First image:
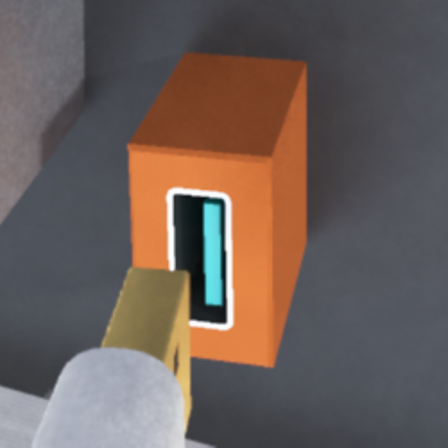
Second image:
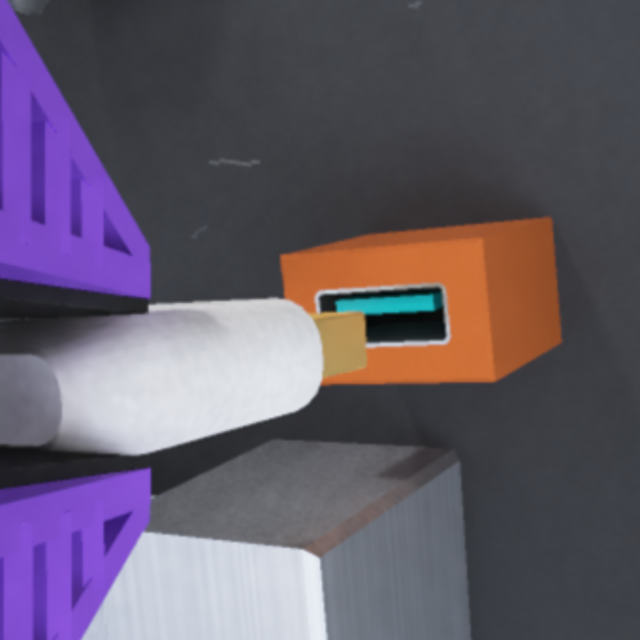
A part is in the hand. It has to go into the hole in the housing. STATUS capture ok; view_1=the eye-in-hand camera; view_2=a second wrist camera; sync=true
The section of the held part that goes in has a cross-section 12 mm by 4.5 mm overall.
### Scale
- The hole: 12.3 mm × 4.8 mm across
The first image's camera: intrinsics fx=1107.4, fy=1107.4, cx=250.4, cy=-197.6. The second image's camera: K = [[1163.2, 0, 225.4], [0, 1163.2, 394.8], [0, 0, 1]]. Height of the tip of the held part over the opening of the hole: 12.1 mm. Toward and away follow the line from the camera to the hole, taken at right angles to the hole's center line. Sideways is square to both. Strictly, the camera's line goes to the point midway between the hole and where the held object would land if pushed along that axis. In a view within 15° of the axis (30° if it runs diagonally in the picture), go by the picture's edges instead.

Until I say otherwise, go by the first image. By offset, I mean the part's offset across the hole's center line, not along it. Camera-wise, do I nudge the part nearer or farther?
farther
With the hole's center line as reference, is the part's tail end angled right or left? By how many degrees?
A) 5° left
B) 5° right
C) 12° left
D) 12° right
B
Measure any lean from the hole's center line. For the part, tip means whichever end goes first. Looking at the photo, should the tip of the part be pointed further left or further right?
It should be pointed further right.
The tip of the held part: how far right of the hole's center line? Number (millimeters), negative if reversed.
-1
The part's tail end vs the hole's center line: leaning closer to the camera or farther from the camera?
Closer
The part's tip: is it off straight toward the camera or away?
Away, by 2°.
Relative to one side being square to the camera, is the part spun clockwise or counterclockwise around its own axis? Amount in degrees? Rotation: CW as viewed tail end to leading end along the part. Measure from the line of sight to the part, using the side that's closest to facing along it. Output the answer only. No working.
15° counterclockwise
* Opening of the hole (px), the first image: [200, 259]
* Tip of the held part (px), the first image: [160, 338]
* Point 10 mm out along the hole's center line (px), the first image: [168, 336]
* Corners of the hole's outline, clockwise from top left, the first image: [171, 191], [226, 197], [228, 325], [175, 319]
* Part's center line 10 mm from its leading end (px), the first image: [131, 439]
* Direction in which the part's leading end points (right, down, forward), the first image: [0.12, -0.20, 0.97]
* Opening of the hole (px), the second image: [381, 316]
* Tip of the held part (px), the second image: [301, 341]
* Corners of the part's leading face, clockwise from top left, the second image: [238, 316], [365, 311], [368, 367], [242, 369]
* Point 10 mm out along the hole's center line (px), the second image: [328, 336]
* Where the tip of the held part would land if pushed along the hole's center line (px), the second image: [366, 317]
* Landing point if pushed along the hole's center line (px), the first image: [200, 244]
